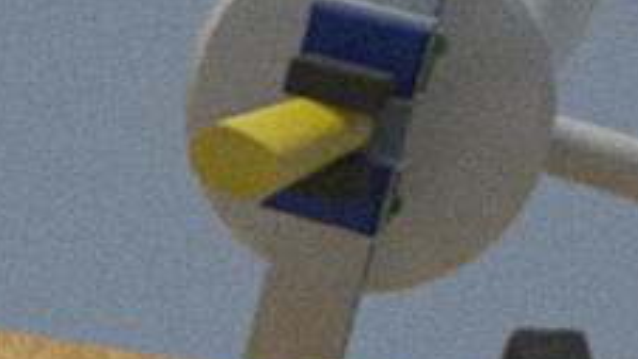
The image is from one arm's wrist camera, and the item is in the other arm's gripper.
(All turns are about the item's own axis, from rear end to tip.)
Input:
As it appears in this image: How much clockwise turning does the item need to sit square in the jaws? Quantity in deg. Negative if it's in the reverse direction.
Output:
-12
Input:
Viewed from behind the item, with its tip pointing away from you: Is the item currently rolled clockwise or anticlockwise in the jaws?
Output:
anticlockwise
